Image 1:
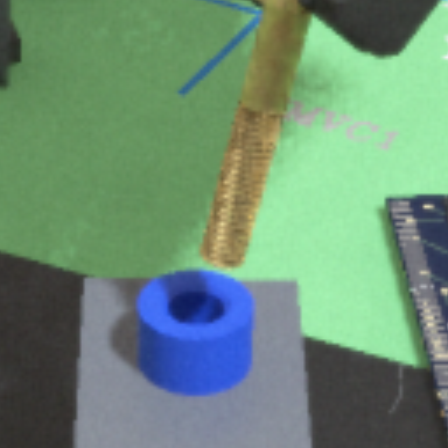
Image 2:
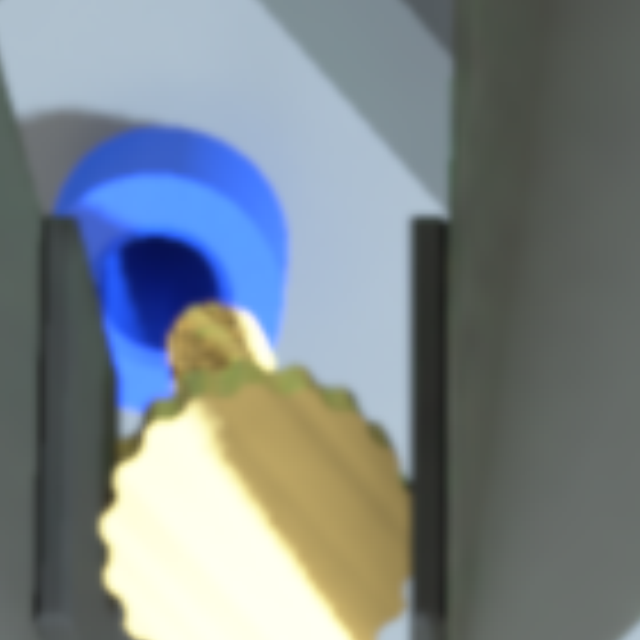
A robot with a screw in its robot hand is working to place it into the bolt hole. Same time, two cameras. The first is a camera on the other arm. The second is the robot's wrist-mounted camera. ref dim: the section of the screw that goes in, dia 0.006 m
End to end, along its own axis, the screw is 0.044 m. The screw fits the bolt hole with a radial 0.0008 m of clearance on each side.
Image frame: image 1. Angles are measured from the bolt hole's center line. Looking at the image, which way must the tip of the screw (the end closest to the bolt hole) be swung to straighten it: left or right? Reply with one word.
right
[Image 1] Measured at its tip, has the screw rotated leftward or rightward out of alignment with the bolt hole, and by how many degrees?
Leftward, 11°
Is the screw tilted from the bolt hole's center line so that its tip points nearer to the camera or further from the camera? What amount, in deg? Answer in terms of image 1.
Nearer, 4 degrees
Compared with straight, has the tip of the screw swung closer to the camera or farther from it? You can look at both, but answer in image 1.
closer
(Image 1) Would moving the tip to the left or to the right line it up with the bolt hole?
Left
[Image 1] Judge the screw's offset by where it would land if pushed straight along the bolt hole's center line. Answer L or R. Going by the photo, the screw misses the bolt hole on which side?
R
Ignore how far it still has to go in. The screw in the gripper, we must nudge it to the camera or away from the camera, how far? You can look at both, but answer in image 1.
Away from the camera, 2.4 mm.
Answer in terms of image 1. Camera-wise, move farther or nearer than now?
Farther
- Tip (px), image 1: [221, 257]
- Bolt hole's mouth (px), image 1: [195, 303]
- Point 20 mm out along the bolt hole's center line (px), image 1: [198, 177]
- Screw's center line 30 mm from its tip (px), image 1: [277, 52]
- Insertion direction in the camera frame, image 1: [-0.05, 0.79, 0.61]
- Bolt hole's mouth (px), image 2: [159, 297]
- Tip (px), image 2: [215, 351]
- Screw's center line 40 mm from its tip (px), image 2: [257, 520]
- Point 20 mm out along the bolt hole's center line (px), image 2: [133, 426]
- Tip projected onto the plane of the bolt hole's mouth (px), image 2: [224, 294]
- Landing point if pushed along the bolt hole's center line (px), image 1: [220, 315]
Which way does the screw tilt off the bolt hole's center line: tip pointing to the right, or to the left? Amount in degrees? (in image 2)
Left, 4 degrees
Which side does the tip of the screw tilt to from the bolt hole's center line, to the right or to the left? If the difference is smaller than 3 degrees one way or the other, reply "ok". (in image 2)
Left
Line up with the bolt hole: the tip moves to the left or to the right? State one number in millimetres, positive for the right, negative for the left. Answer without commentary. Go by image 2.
-3.9
